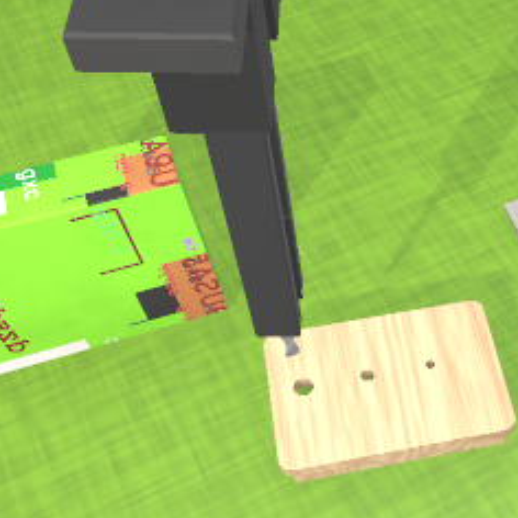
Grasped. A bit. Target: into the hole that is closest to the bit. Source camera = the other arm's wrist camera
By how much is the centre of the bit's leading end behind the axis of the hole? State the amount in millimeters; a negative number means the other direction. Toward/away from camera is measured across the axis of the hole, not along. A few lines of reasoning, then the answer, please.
Lower end at [292, 352], hole at [303, 386]
Gap along the axis ≈ 20.1 mm
Pushed straight in, it lands at [301, 385]
Its miss has a component of 1.6 px away from the viewer
Scale that way ≈ 2.41 px/mm
Offset = 1.6 / 2.41 = 0.7 mm
=> 0.7
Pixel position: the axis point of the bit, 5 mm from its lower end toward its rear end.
[289, 345]
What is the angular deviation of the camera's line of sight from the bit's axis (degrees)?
30°
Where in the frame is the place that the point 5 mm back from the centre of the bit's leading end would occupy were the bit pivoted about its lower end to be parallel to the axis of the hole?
[289, 343]
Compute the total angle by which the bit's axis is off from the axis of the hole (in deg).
6°
